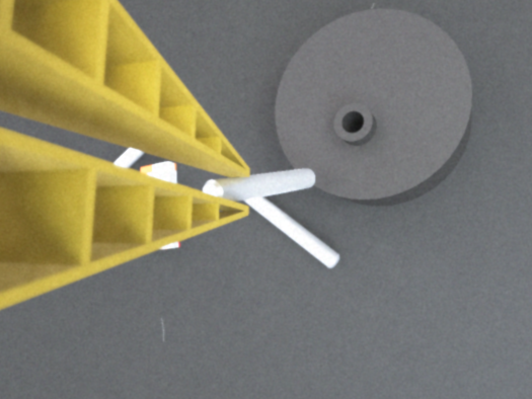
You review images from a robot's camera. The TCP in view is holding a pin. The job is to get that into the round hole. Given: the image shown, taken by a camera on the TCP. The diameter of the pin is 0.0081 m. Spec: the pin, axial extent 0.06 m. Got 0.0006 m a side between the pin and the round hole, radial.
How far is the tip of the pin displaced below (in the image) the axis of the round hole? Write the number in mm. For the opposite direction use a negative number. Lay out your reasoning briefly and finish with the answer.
Tip at [308, 177], round hole at [352, 122]
Gap along the axis ≈ 1.0 mm
Pushed straight in, it lands at [308, 178]
Its miss has a component of 52.2 px down in the image
Scale that way ≈ 2.36 px/mm
Offset = 52.2 / 2.36 = 22.1 mm
Answer: 22.1
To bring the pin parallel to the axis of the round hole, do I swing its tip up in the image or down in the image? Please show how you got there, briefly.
Tip at [308, 177]
50 mm back along its center line: [231, 189]
If it were straight, that would be at [256, 155]
The difference has a component of 31.3 px down in the image
At about 3.06 px/mm, that's 31.3 / 3.06 = 10.2 mm
Its tail end leans asin(10.2 / 50) = 12° that way, so its tip points up in the image
Answer: down
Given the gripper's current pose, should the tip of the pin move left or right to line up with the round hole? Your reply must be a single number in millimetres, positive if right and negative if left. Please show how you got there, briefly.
Tip at [308, 177], round hole at [352, 122]
Gap along the axis ≈ 1.0 mm
Pushed straight in, it lands at [308, 178]
Its miss has a component of 45.1 px left
Scale that way ≈ 2.34 px/mm
Offset = 45.1 / 2.34 = 19.3 mm
Answer: 19.3
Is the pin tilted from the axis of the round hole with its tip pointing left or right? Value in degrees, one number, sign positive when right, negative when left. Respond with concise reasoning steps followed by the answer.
Tip at [308, 177]
50 mm back along its center line: [231, 189]
If it were straight, that would be at [256, 155]
The difference has a component of 27.7 px left
At about 2.77 px/mm, that's 27.7 / 2.77 = 10.0 mm
Its tail end leans asin(10.0 / 50) = 12° that way, so its tip points right
Answer: 12
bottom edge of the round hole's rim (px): [353, 133]
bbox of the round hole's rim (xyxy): [341, 111, 364, 133]
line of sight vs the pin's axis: 30°
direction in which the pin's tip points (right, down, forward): [0.57, -0.08, 0.82]
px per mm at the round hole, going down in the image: 2.4
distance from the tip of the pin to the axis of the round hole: 29.4 mm
